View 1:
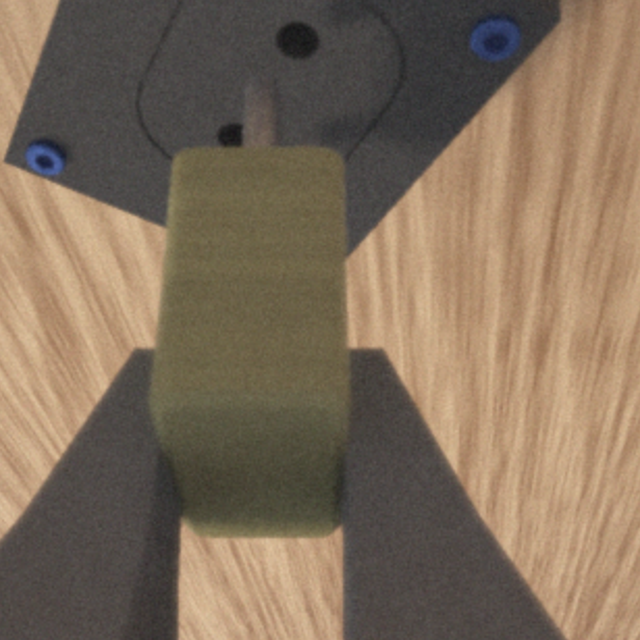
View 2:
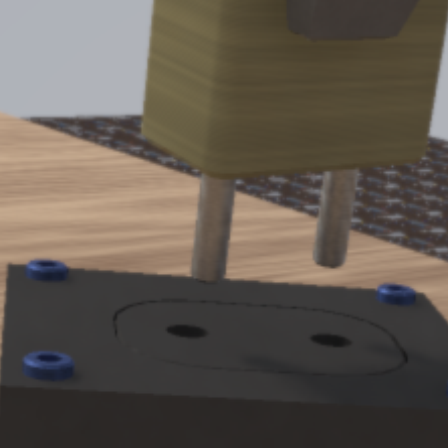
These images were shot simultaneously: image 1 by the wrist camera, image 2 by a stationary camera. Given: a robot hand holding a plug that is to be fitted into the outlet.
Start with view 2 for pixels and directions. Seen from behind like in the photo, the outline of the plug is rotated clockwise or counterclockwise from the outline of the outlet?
counterclockwise

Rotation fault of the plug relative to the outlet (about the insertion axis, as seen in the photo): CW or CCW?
CCW

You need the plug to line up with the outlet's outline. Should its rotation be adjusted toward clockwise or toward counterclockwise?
It should be adjusted toward clockwise.

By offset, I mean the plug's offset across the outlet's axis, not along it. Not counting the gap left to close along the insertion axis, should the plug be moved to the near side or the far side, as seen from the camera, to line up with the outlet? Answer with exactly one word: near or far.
far

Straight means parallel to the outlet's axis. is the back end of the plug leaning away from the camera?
no

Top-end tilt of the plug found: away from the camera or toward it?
The top end is tilted 6.0° toward the camera.
